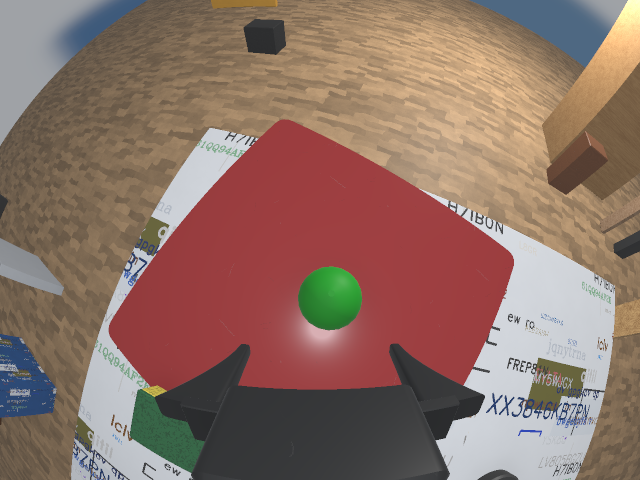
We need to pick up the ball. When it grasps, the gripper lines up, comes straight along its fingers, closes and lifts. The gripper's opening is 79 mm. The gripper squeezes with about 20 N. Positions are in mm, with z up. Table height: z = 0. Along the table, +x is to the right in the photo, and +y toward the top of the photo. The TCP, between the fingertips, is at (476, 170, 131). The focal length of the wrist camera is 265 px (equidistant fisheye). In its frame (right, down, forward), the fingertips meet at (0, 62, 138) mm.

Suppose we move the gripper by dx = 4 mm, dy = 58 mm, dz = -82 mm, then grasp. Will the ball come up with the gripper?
No
